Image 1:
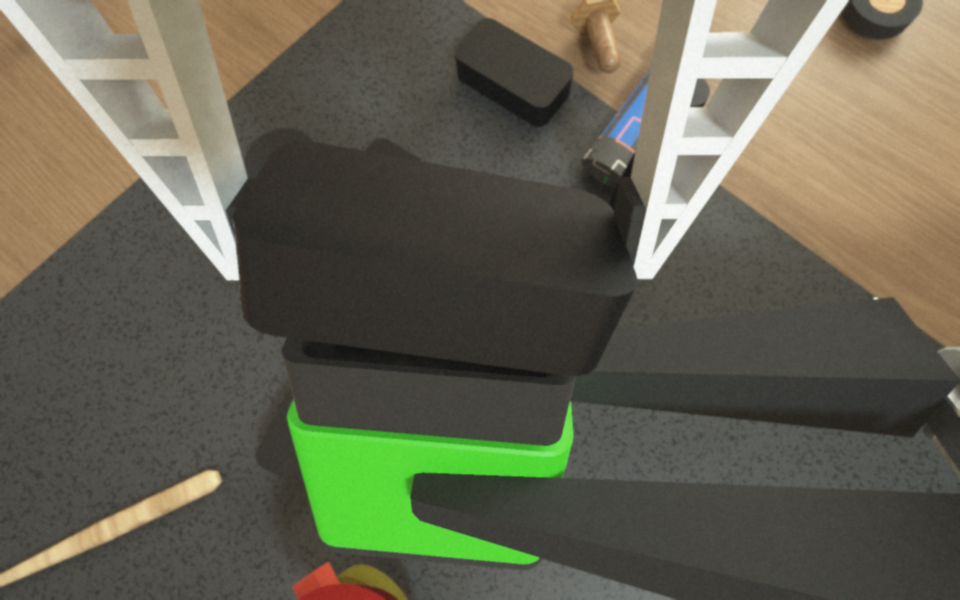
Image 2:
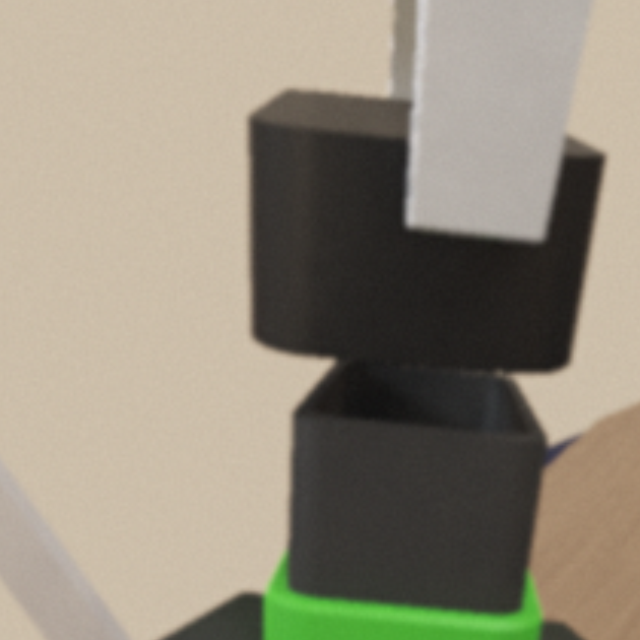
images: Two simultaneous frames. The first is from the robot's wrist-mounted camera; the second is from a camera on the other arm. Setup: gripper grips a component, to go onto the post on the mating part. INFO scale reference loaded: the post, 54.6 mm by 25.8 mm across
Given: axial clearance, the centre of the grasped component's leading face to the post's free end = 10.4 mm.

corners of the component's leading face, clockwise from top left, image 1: (285, 221), (579, 268), (605, 381), (230, 331)
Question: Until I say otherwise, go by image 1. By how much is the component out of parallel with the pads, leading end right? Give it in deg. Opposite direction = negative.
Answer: -11.3
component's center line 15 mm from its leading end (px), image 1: (445, 226)
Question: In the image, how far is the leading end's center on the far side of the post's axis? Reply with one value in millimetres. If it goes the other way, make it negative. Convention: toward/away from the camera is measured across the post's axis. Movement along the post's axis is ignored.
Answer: -3
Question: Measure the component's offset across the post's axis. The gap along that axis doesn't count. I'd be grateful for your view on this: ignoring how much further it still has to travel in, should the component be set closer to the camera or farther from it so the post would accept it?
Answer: farther
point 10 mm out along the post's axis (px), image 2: (432, 302)
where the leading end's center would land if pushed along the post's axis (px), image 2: (397, 389)
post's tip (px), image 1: (435, 325)
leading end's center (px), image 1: (432, 295)
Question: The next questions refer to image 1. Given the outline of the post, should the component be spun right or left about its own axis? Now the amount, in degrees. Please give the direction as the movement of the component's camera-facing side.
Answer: left, 4.3 deg
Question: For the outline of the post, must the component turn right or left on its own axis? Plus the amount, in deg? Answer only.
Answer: left, 4.3 deg
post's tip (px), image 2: (423, 392)
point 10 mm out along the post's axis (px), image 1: (434, 286)
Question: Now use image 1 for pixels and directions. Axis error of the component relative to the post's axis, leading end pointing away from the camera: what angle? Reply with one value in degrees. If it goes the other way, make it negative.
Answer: 1.3
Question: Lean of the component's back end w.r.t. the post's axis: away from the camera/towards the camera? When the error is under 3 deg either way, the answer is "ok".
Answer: ok
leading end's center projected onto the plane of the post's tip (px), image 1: (432, 337)
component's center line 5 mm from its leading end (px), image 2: (408, 248)
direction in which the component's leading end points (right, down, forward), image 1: [-0.19, 0.75, 0.63]
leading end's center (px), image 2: (404, 295)
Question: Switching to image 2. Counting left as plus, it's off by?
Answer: 3 mm
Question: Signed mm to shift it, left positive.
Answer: -3 mm
